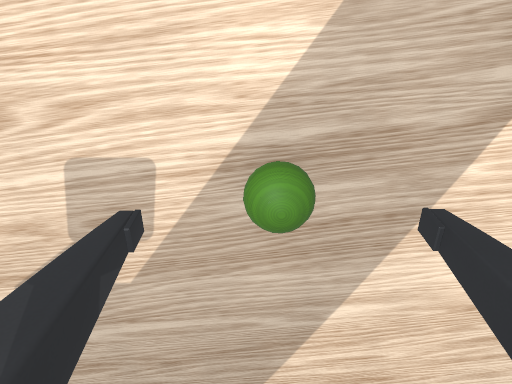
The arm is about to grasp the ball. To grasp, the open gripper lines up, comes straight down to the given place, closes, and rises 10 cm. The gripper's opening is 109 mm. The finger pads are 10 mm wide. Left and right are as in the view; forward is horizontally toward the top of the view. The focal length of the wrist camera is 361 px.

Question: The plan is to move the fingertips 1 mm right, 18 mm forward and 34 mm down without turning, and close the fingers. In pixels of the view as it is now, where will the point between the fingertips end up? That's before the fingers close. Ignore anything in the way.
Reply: [280, 147]

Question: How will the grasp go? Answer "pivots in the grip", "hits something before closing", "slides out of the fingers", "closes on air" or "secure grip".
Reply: closes on air

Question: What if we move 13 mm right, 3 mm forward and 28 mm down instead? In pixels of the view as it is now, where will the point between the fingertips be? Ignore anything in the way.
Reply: [306, 181]

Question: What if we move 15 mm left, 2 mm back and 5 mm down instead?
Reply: [242, 217]

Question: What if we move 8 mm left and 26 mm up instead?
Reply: [261, 259]

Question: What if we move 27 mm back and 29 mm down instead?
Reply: [275, 234]

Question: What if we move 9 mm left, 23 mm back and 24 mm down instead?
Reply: [258, 234]

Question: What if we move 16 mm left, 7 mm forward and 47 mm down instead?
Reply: [244, 158]

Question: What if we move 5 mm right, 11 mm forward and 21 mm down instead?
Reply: [291, 171]

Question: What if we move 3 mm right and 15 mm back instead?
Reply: [286, 249]
